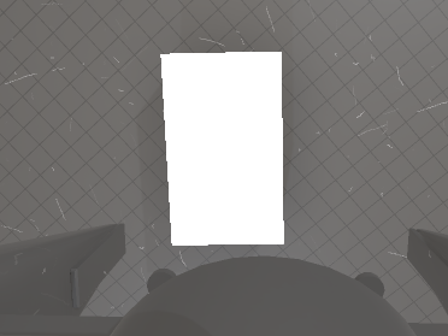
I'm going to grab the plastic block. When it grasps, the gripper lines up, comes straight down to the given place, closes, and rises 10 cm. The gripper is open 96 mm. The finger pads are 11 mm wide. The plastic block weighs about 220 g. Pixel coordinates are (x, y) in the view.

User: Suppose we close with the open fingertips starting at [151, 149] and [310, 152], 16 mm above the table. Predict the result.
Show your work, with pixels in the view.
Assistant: Way in: clear.
The fingers overlap it by 21 mm from their tips.
Width at the pads: 62 mm
Once gripped, the pads press on it head-on.
Weight: about 220 g
Center of mass: [228, 146], 3 mm horizontally from the middle of where it's gripped
The pads can hold that.
Answer: It's held firmly, and lifts cleanly.
